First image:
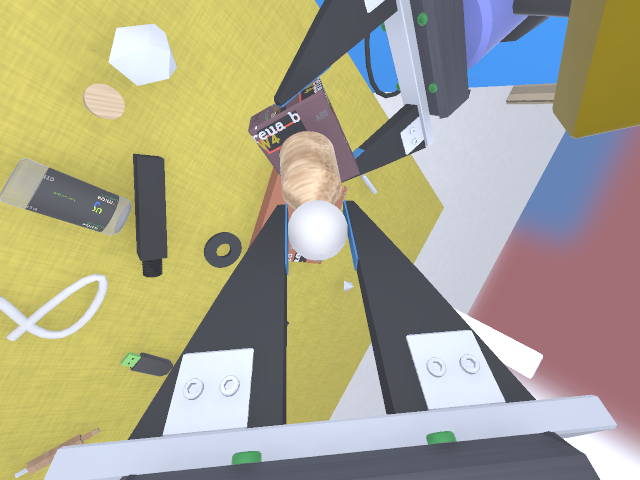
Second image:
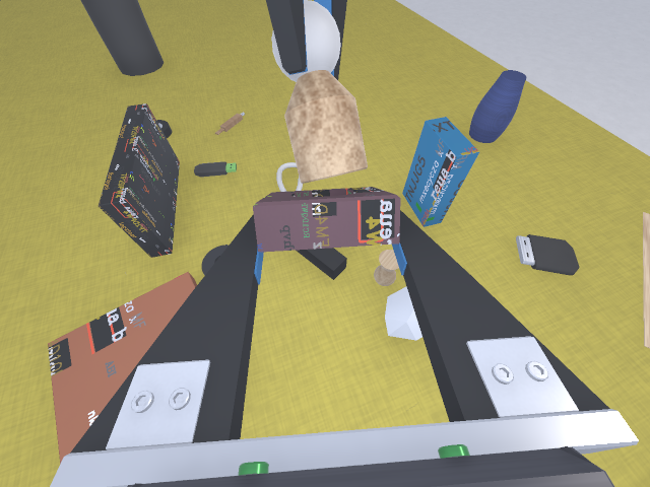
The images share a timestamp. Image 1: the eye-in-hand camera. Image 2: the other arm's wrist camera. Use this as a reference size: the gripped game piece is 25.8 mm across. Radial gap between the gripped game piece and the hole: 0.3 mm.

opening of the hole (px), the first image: (305, 156)
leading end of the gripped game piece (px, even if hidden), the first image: (307, 154)
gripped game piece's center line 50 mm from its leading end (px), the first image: (319, 243)
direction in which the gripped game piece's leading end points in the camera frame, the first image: [-0.12, -0.83, 0.54]
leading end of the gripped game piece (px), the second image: (334, 176)
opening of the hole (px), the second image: (324, 192)
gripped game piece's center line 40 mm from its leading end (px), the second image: (309, 59)
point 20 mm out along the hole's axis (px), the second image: (321, 138)
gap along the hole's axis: 6 mm
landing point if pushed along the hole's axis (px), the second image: (334, 192)
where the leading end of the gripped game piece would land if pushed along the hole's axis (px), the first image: (306, 148)
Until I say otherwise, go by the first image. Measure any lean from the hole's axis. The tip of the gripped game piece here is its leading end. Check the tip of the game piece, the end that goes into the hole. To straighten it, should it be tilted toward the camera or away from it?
Away from it
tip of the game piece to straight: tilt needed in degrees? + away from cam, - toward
+9.8°
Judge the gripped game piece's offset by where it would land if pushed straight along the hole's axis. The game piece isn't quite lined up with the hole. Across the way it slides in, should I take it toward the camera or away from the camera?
away
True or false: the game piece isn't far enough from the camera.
True
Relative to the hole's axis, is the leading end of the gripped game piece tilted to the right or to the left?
left
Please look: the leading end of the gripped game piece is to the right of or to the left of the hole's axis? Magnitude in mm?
right, 1 mm
